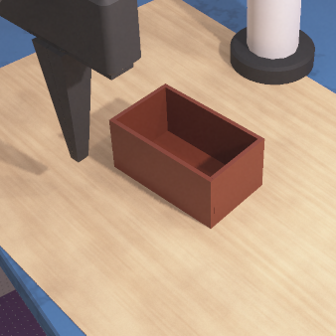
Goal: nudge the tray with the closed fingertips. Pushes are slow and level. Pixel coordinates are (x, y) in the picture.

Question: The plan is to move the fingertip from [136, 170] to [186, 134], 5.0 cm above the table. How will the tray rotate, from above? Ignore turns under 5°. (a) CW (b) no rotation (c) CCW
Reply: b
